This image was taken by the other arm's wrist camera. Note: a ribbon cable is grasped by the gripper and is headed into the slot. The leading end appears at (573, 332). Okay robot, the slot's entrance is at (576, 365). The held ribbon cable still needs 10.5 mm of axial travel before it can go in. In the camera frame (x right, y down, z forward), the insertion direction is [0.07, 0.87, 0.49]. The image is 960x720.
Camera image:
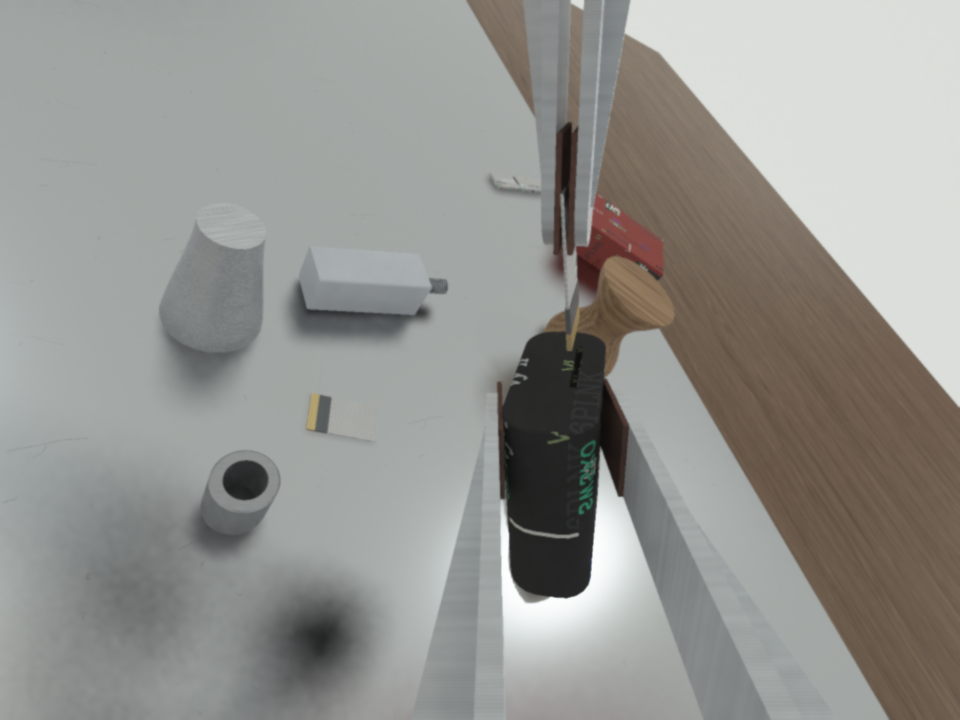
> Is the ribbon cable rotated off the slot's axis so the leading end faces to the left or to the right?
right
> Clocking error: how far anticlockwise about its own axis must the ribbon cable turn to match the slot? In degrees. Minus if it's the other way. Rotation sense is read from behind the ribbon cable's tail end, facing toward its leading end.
0
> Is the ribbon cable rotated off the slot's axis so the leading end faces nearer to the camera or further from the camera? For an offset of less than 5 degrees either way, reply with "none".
none
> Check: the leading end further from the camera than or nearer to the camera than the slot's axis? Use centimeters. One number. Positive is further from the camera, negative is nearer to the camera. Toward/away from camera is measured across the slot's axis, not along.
-0.2
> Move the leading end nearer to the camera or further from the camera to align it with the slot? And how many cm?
0.2 cm further
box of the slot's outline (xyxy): [569, 346, 583, 387]
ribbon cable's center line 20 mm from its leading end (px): (570, 251)
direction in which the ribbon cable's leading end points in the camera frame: [0.12, 0.89, 0.43]
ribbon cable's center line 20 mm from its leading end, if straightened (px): (575, 252)
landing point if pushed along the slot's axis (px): (572, 370)
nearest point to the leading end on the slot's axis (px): (577, 328)
